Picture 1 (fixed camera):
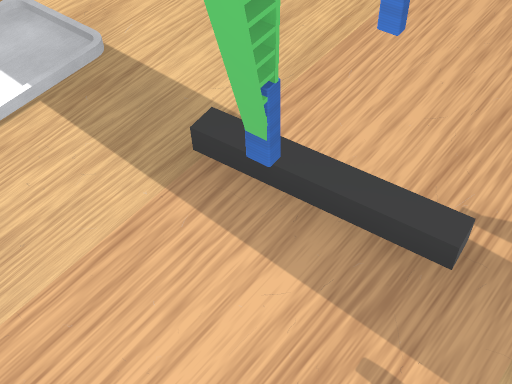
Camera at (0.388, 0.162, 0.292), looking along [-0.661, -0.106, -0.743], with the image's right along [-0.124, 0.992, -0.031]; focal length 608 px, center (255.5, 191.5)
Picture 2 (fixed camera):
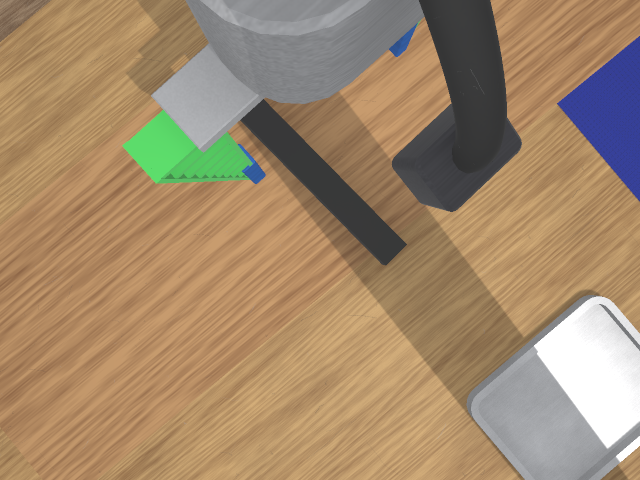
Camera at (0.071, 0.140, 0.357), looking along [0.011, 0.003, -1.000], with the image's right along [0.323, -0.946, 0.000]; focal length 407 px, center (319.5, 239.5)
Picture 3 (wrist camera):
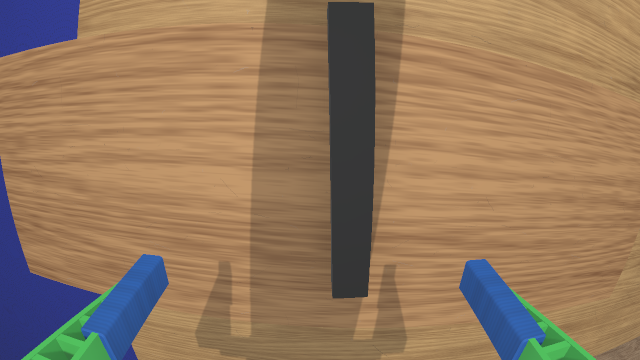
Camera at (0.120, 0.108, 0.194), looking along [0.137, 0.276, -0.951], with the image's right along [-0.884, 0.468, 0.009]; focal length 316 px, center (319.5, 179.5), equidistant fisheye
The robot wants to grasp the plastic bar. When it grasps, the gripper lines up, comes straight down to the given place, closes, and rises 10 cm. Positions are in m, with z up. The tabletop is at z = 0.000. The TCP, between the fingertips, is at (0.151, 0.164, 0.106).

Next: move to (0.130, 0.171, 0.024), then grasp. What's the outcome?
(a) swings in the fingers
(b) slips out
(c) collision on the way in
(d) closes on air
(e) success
d

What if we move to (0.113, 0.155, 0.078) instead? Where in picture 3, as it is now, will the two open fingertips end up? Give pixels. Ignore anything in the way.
(252, 179) and (505, 183)

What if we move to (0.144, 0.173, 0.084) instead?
(210, 251) and (461, 252)

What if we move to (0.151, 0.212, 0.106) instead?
(239, 354) and (482, 344)

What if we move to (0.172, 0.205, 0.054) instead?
(221, 286) and (411, 288)

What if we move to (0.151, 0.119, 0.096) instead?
(113, 158) and (412, 161)

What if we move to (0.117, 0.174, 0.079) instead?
(267, 223) and (507, 222)

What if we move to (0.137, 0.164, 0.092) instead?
(206, 237) and (479, 238)

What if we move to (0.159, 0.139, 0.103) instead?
(116, 218) and (418, 228)
